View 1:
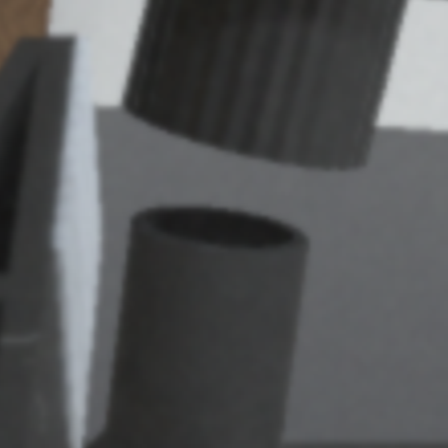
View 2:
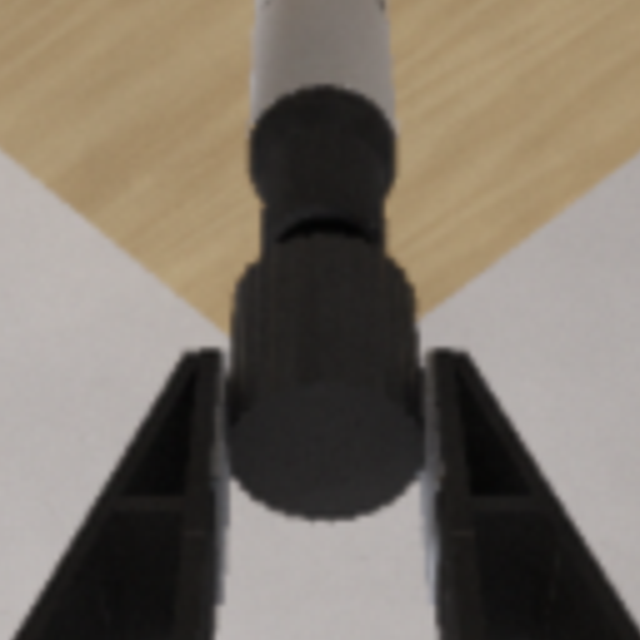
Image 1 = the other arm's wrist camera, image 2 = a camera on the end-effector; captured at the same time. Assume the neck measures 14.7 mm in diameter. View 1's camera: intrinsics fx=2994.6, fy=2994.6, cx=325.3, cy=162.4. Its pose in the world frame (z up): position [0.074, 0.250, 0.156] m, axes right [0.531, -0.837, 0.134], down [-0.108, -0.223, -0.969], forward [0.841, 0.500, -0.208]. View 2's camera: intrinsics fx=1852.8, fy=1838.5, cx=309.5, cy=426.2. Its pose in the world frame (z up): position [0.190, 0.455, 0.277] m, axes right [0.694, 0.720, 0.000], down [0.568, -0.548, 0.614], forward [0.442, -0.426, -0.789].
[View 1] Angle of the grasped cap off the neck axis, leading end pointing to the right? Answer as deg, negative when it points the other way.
-6
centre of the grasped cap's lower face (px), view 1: [243, 133]
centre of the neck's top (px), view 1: [220, 227]
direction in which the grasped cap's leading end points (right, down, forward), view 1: [-0.24, 0.95, 0.17]
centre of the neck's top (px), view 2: [323, 260]
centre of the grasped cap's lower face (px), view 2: [324, 306]
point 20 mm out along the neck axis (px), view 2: [325, 362]
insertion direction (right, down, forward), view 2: [0.00, -0.61, 0.79]
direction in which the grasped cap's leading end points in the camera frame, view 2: [0.00, -0.70, 0.71]
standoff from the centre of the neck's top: 8.0 mm
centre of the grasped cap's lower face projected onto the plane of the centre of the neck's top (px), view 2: [323, 266]
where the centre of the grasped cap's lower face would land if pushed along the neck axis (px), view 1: [231, 228]

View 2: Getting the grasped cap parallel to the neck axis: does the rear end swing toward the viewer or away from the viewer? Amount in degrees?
7 degrees toward
